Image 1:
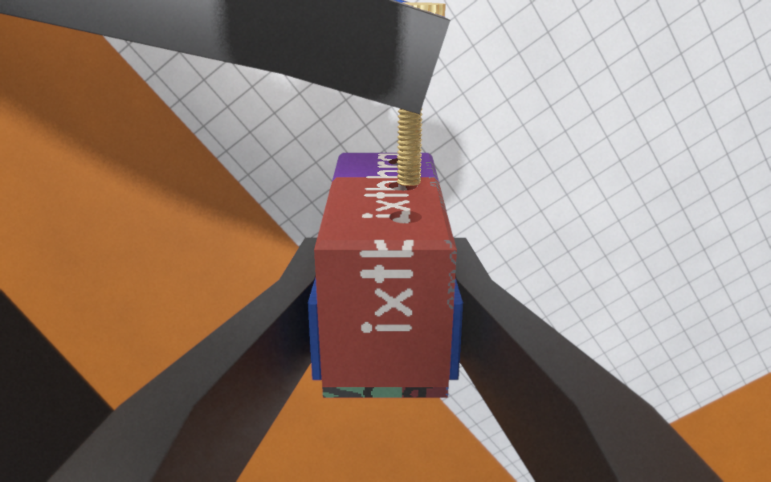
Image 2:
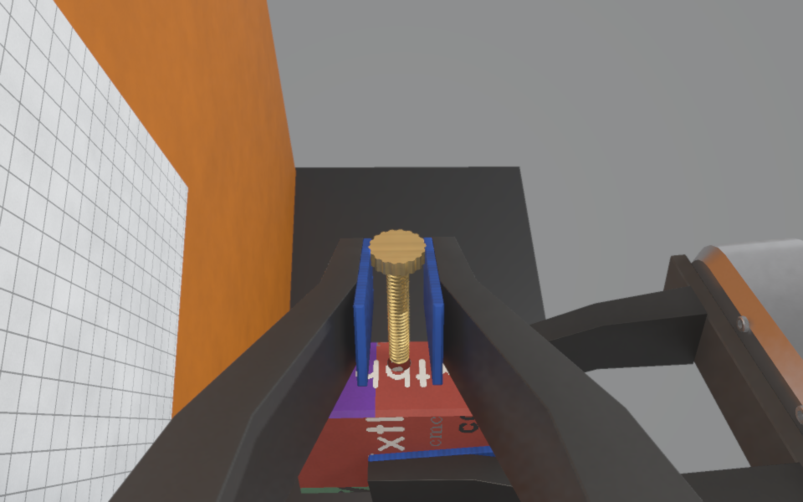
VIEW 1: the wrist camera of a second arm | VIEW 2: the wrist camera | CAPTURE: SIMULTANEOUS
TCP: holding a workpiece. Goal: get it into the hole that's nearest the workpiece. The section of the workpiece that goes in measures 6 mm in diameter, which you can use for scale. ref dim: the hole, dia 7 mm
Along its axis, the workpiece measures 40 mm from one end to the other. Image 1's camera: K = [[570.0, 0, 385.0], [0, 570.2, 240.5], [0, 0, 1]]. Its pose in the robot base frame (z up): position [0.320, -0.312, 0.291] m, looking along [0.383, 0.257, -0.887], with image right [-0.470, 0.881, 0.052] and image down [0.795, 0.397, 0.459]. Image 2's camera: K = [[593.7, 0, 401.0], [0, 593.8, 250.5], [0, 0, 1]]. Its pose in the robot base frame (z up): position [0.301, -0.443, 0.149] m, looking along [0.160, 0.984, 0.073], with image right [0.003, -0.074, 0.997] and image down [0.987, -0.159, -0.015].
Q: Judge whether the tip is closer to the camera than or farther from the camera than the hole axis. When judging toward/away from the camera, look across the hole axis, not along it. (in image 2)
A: farther

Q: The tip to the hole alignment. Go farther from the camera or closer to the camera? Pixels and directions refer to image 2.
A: closer
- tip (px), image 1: (408, 182)
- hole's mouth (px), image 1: (402, 185)
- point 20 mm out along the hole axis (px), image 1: (404, 103)
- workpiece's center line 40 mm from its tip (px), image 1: (412, 5)
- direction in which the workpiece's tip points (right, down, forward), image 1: [0.00, 0.91, 0.42]
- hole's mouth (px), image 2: (399, 362)
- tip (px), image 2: (399, 356)
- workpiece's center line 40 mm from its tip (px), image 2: (397, 247)
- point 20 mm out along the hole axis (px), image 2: (398, 312)
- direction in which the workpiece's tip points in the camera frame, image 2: [0.01, 0.80, 0.61]
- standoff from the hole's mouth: 0.0008 m
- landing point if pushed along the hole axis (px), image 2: (399, 358)
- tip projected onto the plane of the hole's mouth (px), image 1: (408, 185)
